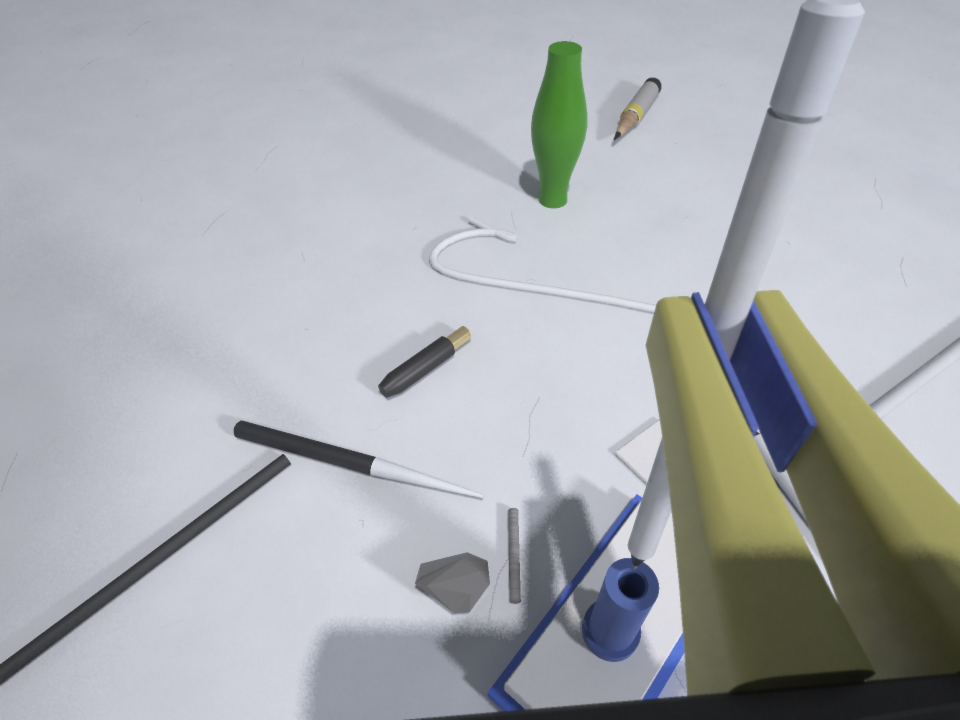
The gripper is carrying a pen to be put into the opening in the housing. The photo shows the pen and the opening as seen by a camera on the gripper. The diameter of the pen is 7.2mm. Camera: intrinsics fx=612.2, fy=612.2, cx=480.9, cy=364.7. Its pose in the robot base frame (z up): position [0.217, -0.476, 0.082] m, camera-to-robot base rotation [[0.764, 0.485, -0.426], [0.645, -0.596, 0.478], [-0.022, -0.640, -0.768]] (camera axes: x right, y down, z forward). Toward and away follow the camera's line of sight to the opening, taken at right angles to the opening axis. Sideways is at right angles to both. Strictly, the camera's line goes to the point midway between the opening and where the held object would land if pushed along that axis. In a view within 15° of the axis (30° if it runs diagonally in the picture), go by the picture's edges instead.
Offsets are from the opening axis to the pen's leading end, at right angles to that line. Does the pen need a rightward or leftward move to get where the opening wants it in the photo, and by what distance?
Rightward, 1 mm
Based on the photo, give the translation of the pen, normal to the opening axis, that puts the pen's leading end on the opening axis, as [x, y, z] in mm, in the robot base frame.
[1.2, -0.1, 0.0]
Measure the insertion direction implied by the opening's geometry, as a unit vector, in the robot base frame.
[0.00, 0.00, -1.00]
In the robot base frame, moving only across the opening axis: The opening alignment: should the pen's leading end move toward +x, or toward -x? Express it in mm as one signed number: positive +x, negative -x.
+1
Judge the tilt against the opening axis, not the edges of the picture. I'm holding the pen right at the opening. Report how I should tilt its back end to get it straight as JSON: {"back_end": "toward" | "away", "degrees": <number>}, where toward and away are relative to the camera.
{"back_end": "toward", "degrees": 7}
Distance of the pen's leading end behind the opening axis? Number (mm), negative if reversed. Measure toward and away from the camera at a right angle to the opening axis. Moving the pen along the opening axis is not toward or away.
0
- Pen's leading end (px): [634, 567]
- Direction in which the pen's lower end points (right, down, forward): [0.00, 0.73, 0.69]
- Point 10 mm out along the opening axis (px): [638, 570]
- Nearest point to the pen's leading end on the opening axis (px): [637, 570]
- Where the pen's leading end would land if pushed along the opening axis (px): [628, 580]
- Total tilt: 7 degrees
